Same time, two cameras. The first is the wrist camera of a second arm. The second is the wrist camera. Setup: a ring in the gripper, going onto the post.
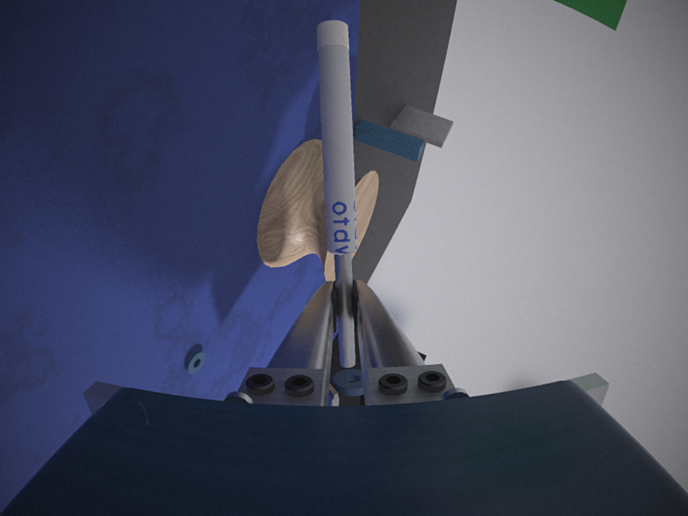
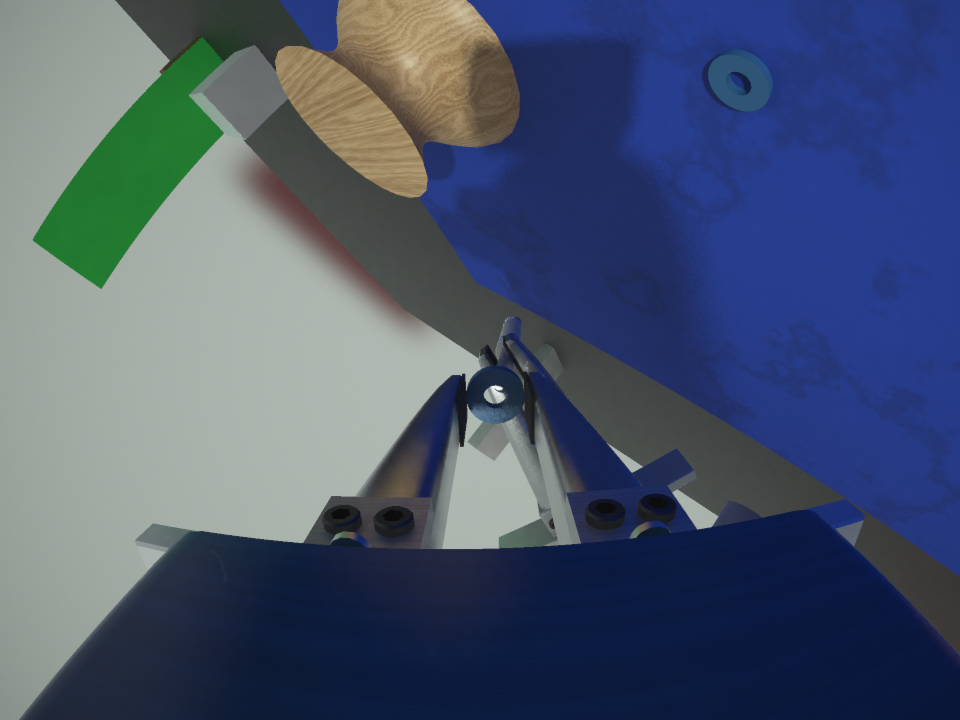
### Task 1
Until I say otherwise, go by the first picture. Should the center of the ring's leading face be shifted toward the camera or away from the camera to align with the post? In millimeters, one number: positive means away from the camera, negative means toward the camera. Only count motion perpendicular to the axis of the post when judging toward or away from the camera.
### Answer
0
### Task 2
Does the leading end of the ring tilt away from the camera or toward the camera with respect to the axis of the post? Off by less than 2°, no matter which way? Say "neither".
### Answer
away
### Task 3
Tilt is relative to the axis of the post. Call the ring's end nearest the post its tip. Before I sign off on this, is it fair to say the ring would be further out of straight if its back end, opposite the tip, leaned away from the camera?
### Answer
No
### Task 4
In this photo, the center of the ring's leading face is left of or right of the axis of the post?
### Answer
right
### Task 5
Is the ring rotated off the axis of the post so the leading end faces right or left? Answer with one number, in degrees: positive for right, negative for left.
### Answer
2.5
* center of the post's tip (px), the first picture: [347, 363]
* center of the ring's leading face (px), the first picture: [352, 378]
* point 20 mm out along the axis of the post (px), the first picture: [349, 394]
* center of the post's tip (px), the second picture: [502, 383]
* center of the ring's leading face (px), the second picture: [495, 392]
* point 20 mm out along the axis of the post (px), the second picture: [499, 400]
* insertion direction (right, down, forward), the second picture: [0.10, -0.22, 0.97]
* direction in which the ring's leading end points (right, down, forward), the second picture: [0.01, -0.28, 0.96]
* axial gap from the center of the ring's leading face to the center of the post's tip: 10 mm
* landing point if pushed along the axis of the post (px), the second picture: [497, 384]
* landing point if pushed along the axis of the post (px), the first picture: [351, 362]
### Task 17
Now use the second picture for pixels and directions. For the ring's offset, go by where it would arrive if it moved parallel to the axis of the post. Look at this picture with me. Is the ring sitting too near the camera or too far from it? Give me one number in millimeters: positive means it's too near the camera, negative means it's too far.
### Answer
-1 mm
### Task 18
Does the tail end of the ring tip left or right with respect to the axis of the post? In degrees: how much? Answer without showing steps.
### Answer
right, 5.7°
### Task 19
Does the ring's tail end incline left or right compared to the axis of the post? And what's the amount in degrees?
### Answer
right, 5.7°
